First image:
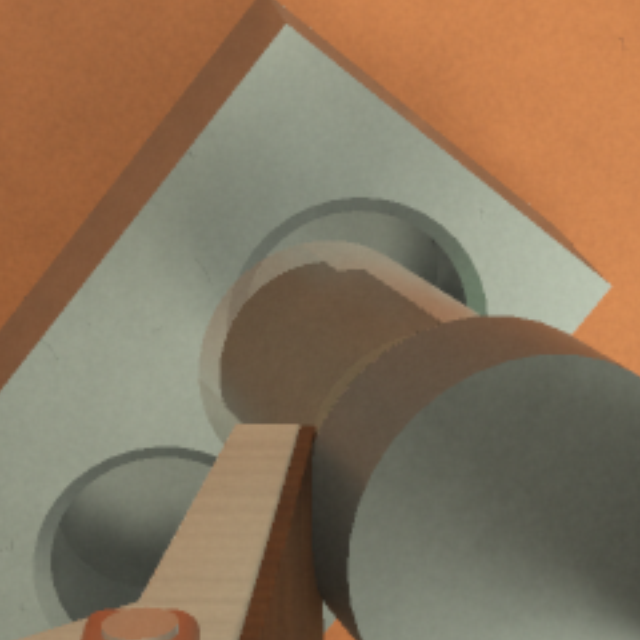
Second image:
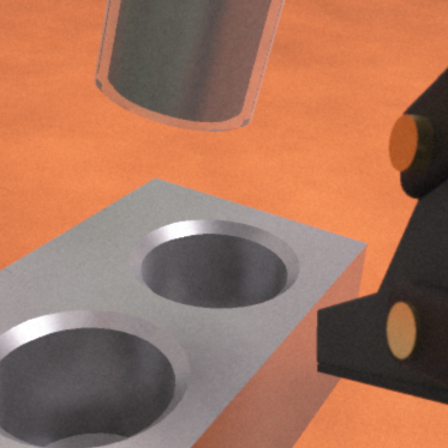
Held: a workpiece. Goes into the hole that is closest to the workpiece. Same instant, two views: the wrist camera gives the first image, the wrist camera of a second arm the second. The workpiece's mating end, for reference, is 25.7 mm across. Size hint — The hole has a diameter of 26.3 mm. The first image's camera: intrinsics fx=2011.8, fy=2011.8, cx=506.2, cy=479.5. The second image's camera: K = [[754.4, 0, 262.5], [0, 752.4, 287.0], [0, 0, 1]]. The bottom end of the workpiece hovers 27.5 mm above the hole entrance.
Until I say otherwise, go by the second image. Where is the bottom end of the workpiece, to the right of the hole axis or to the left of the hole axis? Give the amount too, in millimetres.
7.9 mm left
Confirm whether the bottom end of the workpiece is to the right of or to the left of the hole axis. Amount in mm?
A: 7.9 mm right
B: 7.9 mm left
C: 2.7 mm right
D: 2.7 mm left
B
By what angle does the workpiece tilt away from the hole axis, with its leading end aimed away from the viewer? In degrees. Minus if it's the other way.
-3
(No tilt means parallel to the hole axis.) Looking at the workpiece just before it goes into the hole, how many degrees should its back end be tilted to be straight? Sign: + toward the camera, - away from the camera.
+3°
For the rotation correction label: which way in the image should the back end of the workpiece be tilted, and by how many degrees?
Left, 11°
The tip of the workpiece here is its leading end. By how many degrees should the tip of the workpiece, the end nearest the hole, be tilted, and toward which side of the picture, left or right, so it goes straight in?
11° to the right
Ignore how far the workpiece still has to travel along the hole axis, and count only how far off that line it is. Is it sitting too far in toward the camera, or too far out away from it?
Too far out away from it
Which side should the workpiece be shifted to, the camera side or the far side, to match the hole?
The camera side, 3.0 mm.
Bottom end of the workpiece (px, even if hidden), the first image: (319, 362)
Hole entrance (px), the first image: (358, 326)
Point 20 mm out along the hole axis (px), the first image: (381, 377)
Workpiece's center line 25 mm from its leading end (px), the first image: (402, 433)
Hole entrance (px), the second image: (215, 260)
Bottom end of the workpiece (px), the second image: (173, 102)
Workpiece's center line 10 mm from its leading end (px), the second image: (187, 41)
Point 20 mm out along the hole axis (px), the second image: (220, 155)
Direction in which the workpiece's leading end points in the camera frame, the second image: [-0.27, 0.84, 0.48]
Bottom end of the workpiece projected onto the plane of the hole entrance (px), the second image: (171, 249)
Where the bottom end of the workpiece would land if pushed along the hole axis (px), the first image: (294, 294)
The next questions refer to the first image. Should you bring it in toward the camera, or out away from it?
Out away from it
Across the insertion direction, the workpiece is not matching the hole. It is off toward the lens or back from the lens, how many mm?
Toward the lens, 6.5 mm.
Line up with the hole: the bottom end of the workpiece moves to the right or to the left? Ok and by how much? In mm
5.4 mm right
